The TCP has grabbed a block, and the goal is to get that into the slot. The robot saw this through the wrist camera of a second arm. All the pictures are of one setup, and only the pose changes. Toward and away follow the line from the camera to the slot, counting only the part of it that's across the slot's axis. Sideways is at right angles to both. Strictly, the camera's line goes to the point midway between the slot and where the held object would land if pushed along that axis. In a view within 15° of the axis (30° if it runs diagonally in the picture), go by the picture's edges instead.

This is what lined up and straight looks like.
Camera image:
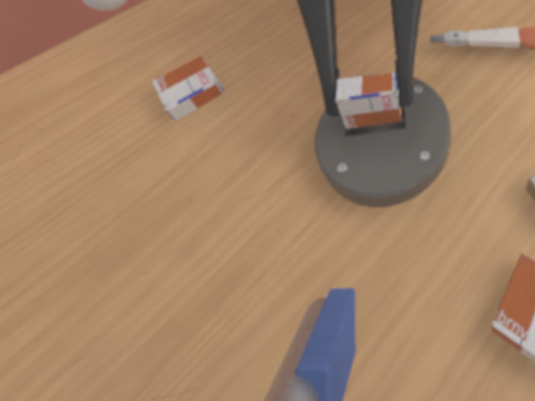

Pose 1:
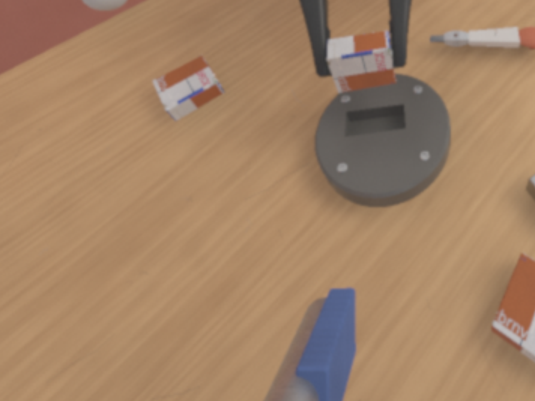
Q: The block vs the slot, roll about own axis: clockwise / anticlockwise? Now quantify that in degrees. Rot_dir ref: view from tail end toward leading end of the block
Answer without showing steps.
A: 3 degrees anticlockwise
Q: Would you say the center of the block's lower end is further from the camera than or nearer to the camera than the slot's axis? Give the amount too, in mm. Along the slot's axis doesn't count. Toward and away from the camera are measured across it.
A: 9.0 mm further
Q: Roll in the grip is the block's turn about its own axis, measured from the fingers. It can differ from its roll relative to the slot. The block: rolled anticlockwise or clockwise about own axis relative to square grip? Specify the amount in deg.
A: 3 degrees anticlockwise

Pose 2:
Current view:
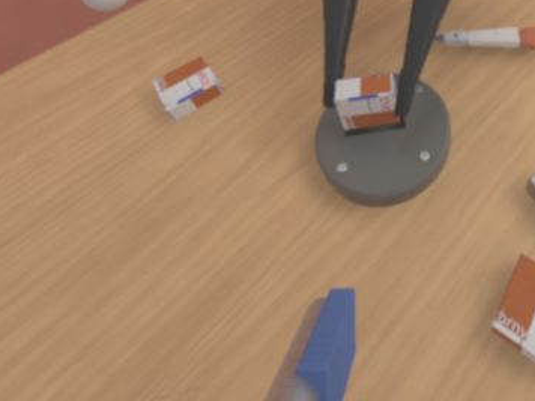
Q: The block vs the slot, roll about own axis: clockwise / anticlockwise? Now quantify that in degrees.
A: 0 degrees
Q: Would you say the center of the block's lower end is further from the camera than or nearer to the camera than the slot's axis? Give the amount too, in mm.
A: 0.6 mm further
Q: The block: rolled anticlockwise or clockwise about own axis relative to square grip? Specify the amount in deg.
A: 16 degrees anticlockwise

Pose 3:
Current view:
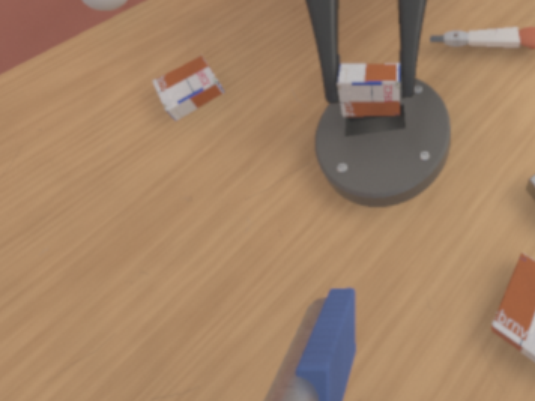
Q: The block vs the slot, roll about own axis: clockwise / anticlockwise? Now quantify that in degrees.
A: 4 degrees clockwise
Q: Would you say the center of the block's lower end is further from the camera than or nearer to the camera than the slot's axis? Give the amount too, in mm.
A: 1.1 mm further
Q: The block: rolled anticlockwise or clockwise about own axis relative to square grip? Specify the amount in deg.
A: 4 degrees clockwise

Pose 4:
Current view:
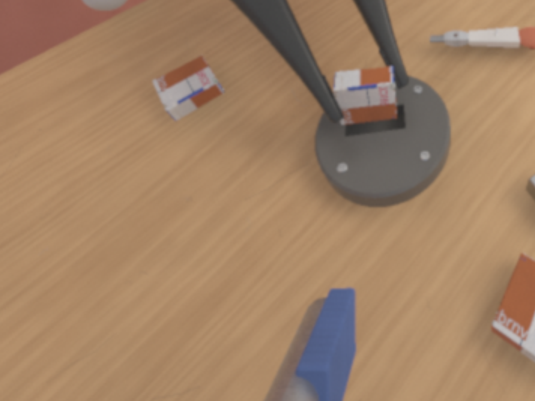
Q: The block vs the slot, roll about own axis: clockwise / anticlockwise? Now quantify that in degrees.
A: 1 degree anticlockwise
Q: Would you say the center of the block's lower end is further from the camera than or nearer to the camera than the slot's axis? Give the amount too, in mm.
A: 2.6 mm further
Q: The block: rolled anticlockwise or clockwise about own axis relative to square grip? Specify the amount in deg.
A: 24 degrees clockwise

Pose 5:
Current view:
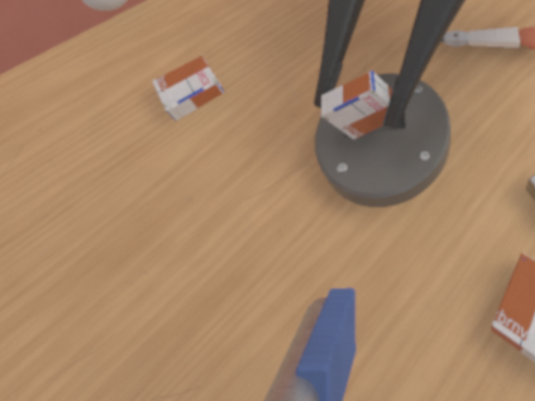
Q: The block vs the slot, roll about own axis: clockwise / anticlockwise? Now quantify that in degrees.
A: 4 degrees anticlockwise
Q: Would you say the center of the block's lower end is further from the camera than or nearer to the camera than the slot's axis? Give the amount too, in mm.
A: 5.2 mm nearer
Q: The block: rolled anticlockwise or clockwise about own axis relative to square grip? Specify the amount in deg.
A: 31 degrees anticlockwise

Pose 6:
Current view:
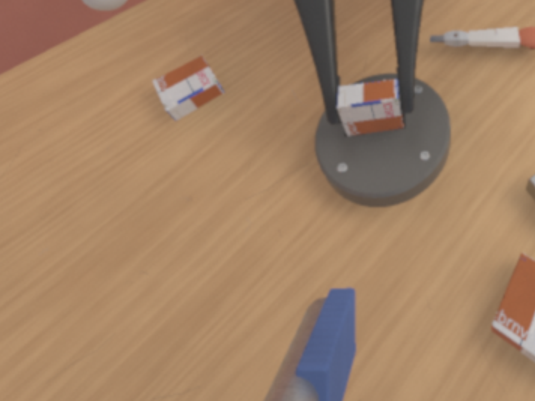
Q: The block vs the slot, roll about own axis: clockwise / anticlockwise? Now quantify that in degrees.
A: 0 degrees
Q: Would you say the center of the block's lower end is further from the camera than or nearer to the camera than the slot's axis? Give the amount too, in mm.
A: 3.4 mm nearer
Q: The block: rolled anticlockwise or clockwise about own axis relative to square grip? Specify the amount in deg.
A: 1 degree clockwise

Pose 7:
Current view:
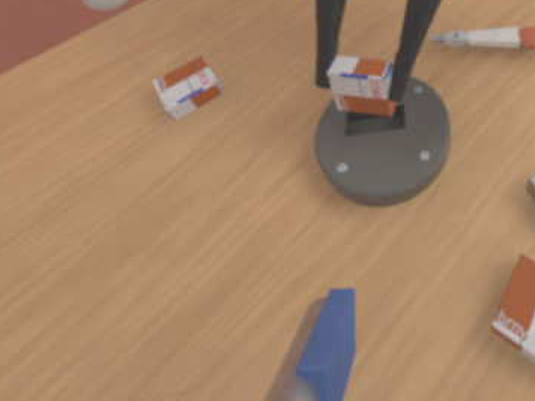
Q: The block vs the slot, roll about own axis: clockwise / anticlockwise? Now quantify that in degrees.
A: 18 degrees clockwise
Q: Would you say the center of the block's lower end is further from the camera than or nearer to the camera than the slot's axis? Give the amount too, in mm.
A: 1.9 mm further
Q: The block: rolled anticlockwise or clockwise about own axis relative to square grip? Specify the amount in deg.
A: 1 degree clockwise
